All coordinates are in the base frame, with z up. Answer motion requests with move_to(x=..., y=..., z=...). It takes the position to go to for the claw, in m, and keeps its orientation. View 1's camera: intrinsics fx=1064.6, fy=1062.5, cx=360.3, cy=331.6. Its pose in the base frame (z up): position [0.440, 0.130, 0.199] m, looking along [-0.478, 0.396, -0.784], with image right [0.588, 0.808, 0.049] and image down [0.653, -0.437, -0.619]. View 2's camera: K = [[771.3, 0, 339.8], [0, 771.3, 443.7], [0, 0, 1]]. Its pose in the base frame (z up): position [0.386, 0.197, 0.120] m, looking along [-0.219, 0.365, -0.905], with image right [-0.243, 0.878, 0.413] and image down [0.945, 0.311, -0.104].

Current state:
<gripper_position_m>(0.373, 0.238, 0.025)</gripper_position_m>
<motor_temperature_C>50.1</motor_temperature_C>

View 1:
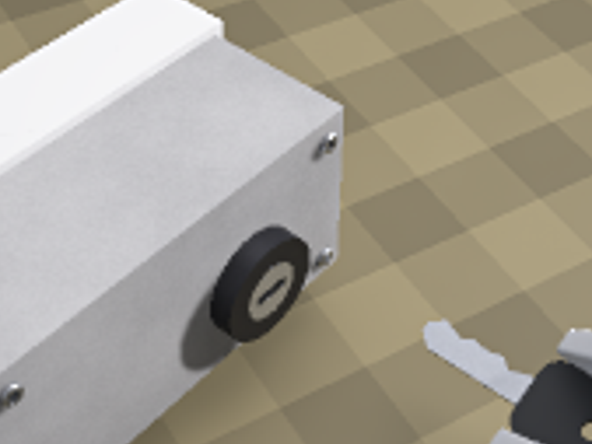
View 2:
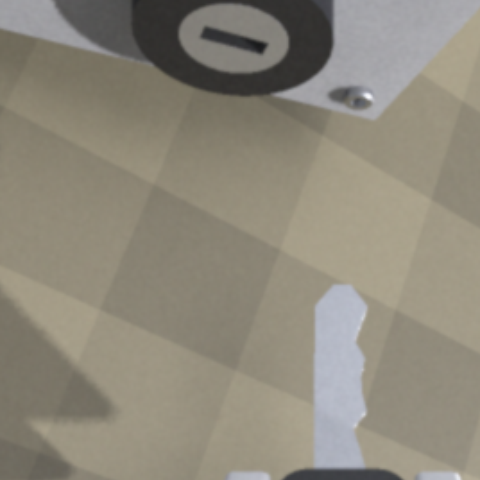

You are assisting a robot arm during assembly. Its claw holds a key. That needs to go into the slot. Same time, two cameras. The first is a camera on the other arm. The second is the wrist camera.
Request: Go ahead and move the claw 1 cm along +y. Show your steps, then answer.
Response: Now at (0.373, 0.238, 0.025)
Move by (0.000, 0.010, 0.000)
x: 0.373 + 0.000 = 0.373
y: 0.238 + 0.010 = 0.248
z: 0.025 + 0.000 = 0.025
Final answer: move_to(x=0.373, y=0.248, z=0.025)
